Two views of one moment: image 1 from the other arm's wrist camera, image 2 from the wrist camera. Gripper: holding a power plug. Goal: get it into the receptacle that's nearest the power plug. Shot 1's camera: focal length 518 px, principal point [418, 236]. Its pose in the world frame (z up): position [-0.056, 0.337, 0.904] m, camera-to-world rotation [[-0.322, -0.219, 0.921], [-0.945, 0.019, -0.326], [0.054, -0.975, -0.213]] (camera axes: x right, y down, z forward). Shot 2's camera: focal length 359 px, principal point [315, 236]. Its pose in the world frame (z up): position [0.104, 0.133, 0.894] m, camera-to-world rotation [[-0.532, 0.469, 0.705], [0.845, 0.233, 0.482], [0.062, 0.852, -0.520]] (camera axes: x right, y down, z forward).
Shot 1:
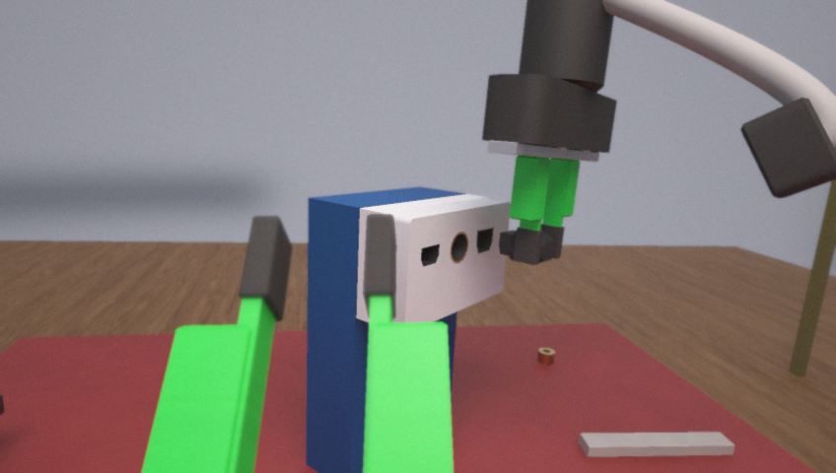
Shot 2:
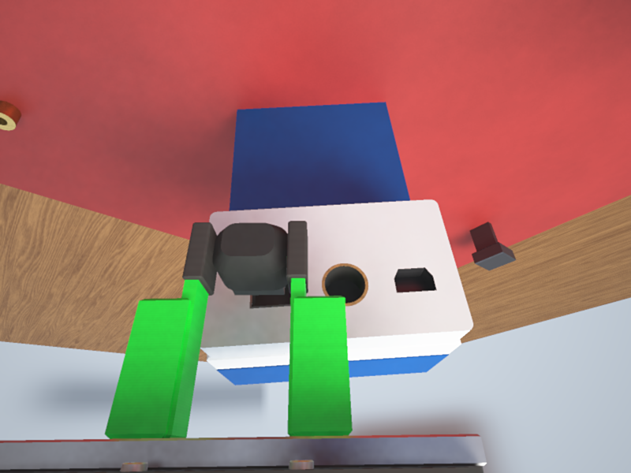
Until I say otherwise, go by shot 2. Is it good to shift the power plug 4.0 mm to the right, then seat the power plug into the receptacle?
No. Turn the power plug 3 degrees anticlockwise, as seen from its back end. Then make that move, and push it straight in.

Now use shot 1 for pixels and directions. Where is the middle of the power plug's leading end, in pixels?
[505, 241]

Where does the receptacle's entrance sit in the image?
[484, 240]

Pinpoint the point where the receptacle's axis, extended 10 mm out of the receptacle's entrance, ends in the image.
[499, 243]

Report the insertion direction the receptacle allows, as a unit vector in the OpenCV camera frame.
[-0.78, -0.17, 0.60]

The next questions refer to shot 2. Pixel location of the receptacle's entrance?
[275, 288]

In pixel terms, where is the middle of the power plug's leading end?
[261, 278]

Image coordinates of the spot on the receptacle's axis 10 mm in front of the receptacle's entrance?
[272, 277]

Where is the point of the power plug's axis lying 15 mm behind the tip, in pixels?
[254, 259]

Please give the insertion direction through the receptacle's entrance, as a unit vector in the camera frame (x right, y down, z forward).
[0.01, 0.52, 0.85]

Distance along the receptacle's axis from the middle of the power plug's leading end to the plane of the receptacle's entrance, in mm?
12.5 mm

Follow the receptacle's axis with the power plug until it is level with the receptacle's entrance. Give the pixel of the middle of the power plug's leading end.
[265, 291]

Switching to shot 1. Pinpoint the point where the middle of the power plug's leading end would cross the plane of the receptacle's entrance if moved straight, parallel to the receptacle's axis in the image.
[488, 238]
